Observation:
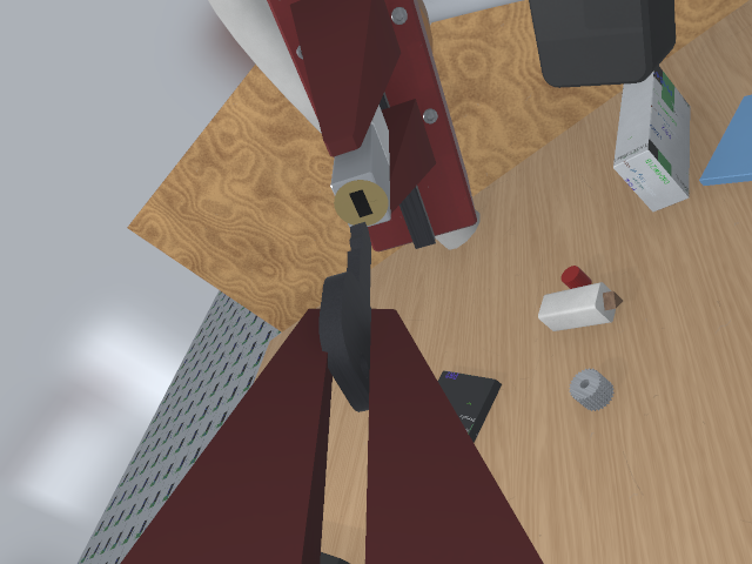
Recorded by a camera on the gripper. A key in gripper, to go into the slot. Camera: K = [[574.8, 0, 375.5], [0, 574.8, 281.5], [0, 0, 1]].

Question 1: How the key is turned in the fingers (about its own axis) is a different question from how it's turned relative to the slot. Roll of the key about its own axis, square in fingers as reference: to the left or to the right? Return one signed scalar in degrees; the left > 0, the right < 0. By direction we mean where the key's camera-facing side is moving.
20
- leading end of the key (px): x=360, y=226
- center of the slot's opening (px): x=361, y=203
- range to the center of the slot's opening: 13.0 cm
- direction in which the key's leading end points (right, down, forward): [0.01, -0.65, 0.76]
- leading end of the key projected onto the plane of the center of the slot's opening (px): x=361, y=203
